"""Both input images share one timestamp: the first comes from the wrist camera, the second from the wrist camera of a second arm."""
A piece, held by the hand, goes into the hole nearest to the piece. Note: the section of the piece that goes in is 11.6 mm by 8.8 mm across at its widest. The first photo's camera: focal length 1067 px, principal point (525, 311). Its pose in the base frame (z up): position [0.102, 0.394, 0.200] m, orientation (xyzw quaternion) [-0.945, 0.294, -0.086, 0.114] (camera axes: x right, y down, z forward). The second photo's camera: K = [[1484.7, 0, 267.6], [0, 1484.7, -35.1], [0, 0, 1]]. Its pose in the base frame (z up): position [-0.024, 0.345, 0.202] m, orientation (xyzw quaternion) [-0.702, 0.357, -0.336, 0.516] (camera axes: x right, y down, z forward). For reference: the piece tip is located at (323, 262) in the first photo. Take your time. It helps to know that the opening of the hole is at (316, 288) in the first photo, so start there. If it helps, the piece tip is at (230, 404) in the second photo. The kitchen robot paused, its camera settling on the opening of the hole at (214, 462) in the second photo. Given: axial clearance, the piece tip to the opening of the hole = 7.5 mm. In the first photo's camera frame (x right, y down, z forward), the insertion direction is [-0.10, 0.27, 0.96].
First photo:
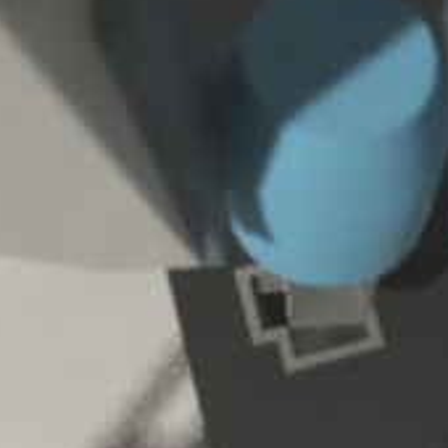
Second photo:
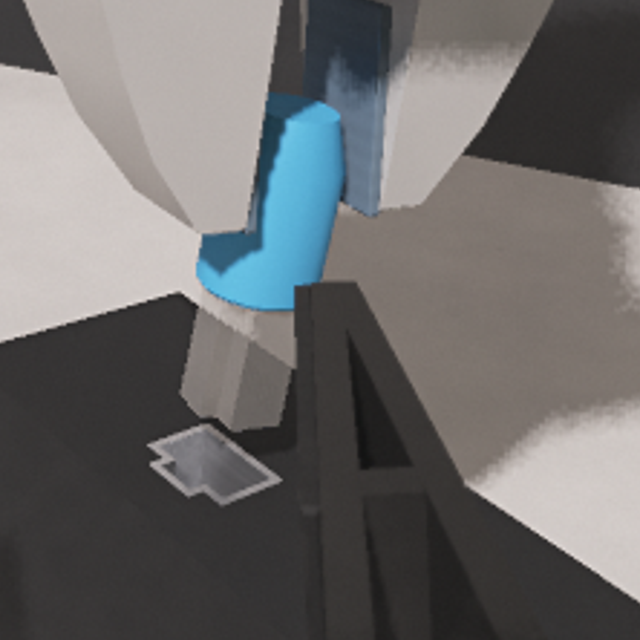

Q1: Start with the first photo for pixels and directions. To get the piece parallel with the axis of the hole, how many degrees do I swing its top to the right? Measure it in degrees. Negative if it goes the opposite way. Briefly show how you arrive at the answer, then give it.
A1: Lower end at (323, 262)
30 mm back along its center line: (336, 110)
If it were straight, that would be at (281, 110)
The difference has a component of 52.7 px to the right
At about 16.58 px/mm, that's 52.7 / 16.58 = 3.2 mm
Its top leans asin(3.2 / 30) = 6° that way, so its lower end points to the left
=> -6
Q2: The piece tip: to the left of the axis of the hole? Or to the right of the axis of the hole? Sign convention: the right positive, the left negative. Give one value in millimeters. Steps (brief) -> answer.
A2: Lower end at (323, 262), hole at (316, 288)
Gap along the axis ≈ 7.5 mm
Pushed straight in, it lands at (330, 287)
Its miss has a component of 13.9 px to the right
Scale that way ≈ 10.77 px/mm
Offset = 13.9 / 10.77 = 1.3 mm
=> +1.3
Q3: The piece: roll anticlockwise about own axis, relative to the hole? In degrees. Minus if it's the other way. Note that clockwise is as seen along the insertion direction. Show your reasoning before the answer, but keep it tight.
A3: Across its lower end, its midline runs from (272, 264) to (374, 260)
Matched to the hole, that would run from (273, 274) to (372, 251)
So it's rolled about 11° clockwise
=> -11
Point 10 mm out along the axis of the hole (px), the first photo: (305, 254)
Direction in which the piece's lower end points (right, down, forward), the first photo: [-0.20, 0.27, 0.94]
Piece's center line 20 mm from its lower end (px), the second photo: (264, 246)
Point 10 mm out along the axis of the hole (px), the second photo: (222, 386)
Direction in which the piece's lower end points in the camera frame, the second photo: [-0.20, 0.96, 0.19]
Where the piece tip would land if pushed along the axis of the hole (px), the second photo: (224, 460)
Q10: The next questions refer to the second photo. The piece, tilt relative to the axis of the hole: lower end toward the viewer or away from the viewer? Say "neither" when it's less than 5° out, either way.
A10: neither
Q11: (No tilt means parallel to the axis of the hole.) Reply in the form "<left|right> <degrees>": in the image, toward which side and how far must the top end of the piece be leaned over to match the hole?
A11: left 6
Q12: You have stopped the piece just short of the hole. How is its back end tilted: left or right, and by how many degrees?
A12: Right, 6°
